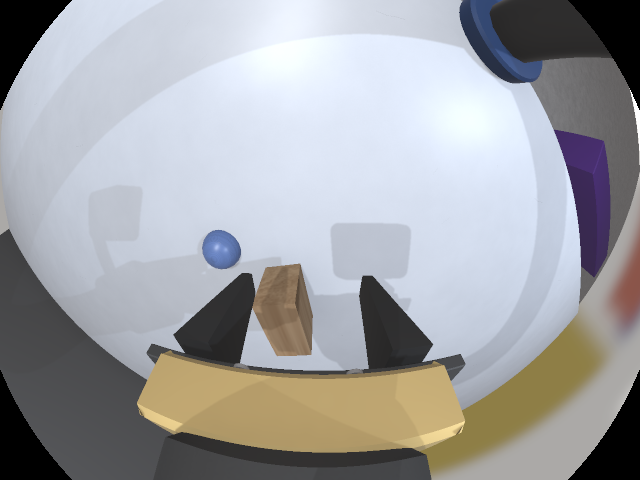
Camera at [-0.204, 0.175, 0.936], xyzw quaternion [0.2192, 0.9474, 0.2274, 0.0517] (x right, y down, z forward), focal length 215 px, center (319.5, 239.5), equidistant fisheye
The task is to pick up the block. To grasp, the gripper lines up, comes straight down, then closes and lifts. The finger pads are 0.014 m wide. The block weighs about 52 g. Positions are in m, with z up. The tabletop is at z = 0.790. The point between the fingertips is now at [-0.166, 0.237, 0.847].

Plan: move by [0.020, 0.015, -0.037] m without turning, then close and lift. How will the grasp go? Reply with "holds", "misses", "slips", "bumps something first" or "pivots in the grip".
holds

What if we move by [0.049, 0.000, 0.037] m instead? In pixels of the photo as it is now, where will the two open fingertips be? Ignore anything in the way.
[174, 348] and [274, 365]

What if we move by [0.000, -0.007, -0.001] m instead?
[246, 271] and [355, 274]

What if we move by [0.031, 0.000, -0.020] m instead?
[226, 279] and [310, 283]

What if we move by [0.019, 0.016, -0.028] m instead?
[255, 283] and [337, 286]

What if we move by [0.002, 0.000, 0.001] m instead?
[250, 286] and [357, 288]

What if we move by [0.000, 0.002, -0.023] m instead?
[264, 263] and [356, 265]
